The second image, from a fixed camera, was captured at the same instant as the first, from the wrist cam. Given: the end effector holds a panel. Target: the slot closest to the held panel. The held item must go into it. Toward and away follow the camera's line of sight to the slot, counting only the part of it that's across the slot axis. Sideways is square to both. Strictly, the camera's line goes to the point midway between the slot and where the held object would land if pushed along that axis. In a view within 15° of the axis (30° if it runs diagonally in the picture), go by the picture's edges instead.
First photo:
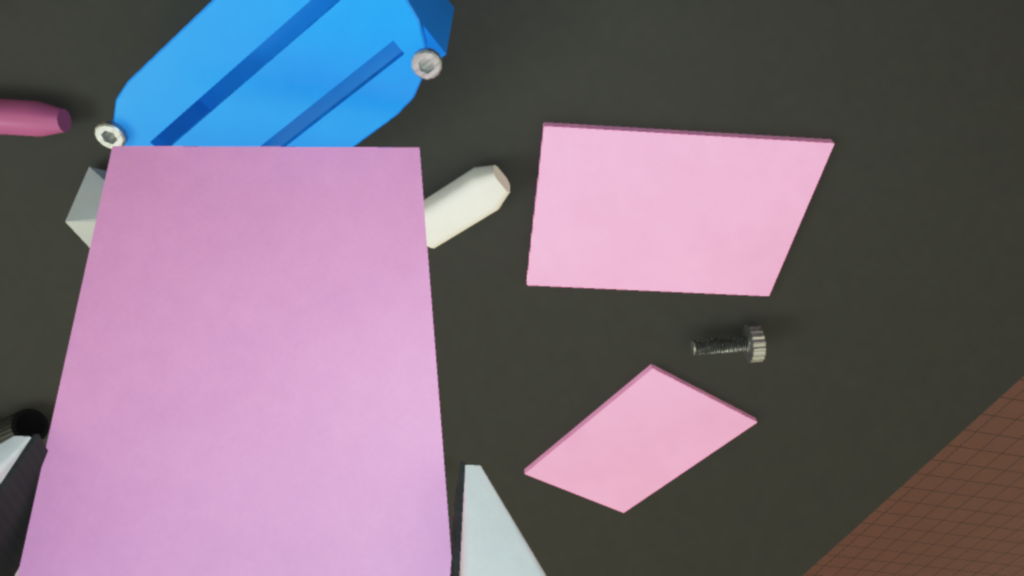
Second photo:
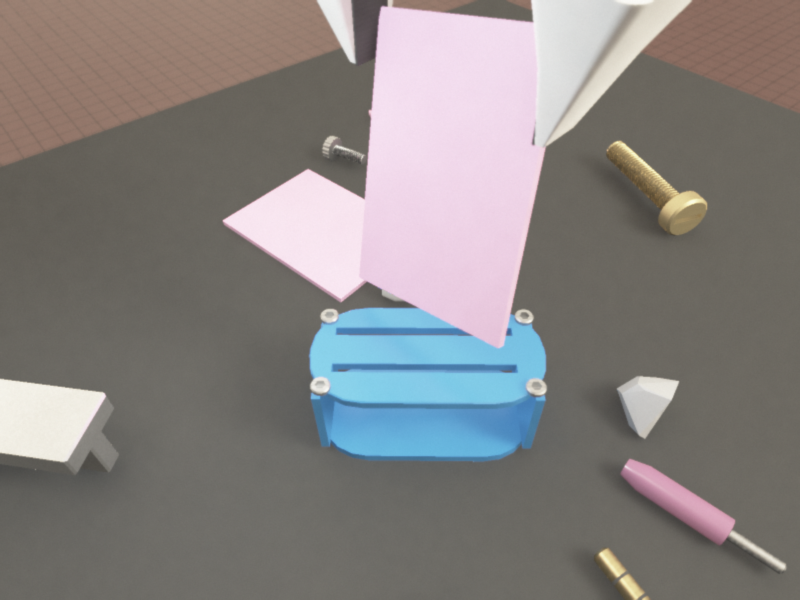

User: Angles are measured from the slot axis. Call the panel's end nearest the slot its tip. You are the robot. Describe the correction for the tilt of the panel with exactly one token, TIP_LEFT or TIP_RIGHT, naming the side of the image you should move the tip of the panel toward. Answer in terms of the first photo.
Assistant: TIP_RIGHT

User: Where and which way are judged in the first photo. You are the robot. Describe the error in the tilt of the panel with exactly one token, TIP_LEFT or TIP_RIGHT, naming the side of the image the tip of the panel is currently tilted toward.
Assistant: TIP_LEFT

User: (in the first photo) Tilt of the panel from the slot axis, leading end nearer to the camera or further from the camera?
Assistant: nearer

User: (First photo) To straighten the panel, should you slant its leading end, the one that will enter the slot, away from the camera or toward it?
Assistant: away

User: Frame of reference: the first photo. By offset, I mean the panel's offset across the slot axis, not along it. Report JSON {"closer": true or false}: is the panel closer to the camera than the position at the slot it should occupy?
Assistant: {"closer": true}

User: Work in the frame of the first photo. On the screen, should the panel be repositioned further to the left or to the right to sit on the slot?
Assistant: It should be repositioned further to the right.

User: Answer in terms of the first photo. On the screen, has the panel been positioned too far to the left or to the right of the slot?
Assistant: It has been positioned too far to the left.

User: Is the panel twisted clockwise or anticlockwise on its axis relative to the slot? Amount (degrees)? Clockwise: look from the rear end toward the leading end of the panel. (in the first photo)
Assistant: 43 degrees clockwise

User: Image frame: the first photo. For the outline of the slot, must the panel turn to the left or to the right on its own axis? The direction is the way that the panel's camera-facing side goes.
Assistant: left
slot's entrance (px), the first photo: (298, 126)
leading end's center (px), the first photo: (273, 150)
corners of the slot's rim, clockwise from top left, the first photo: (206, 189), (393, 40), (404, 53), (218, 198)
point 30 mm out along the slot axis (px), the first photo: (262, 195)
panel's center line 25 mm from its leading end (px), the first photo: (267, 247)
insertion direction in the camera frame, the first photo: [-0.01, -0.64, 0.77]
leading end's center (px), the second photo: (424, 308)
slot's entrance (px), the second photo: (423, 331)
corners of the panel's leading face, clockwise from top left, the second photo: (359, 277), (364, 275), (502, 345), (498, 348)
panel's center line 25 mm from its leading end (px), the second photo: (434, 239)
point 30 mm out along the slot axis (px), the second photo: (425, 271)
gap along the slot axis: 14.9 mm
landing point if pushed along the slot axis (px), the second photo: (423, 336)
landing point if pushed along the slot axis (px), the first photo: (290, 118)
